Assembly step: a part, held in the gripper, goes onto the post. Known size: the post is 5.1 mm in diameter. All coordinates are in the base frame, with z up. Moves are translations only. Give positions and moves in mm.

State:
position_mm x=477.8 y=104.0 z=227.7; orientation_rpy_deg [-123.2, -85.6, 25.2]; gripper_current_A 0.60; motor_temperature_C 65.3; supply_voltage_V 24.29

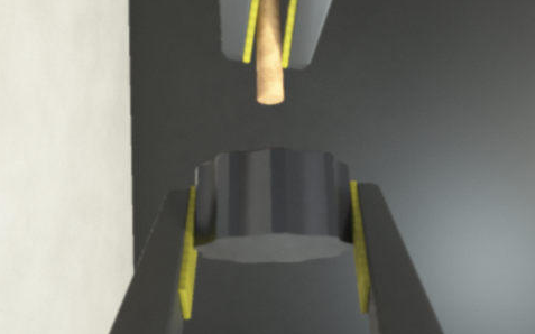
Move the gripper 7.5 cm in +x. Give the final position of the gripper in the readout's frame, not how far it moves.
x=552.8 y=104.0 z=227.7
